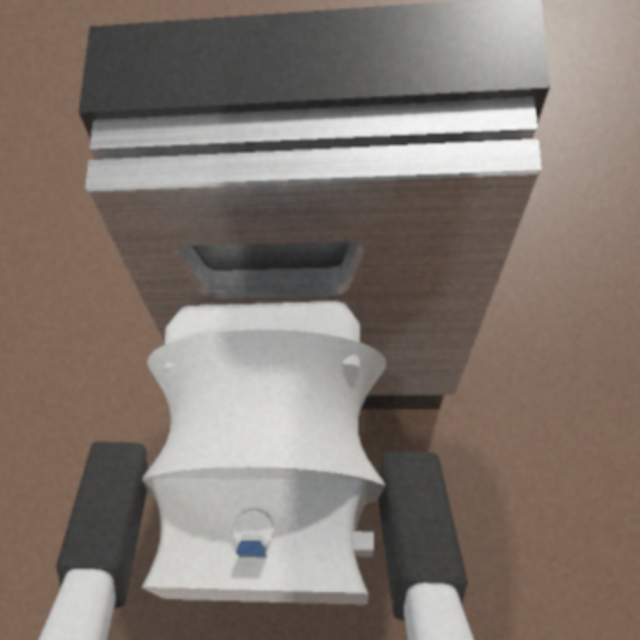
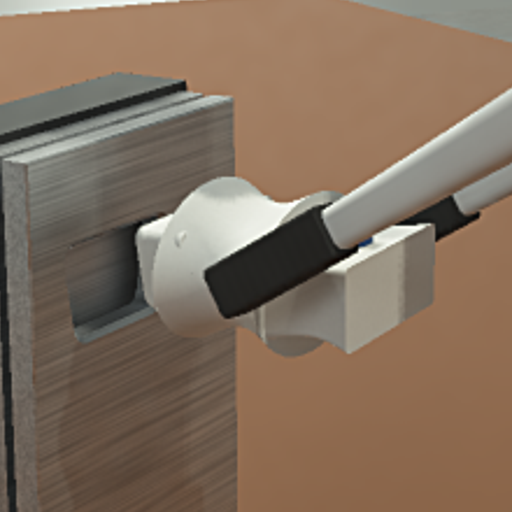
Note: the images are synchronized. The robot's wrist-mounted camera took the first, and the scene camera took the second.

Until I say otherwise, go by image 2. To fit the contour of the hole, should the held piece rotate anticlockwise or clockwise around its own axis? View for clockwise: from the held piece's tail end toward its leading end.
Clockwise
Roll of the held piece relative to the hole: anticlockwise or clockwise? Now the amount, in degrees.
Anticlockwise, 2°
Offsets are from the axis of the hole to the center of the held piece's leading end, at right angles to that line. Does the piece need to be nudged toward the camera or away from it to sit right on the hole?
Away from it
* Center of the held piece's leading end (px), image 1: [266, 324]
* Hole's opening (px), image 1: [269, 272]
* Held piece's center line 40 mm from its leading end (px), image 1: [257, 594]
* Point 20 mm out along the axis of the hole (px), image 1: [266, 386]
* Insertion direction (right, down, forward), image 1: [0.05, -0.94, 0.34]
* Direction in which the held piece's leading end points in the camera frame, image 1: [0.05, -0.94, 0.34]
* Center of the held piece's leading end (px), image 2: [179, 251]
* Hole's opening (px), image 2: [118, 277]
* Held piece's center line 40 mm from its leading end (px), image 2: [390, 286]
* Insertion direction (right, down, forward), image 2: [-0.84, -0.15, 0.52]
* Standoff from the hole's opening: 12 mm
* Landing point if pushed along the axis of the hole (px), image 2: [119, 241]
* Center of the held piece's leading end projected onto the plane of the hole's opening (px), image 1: [268, 252]
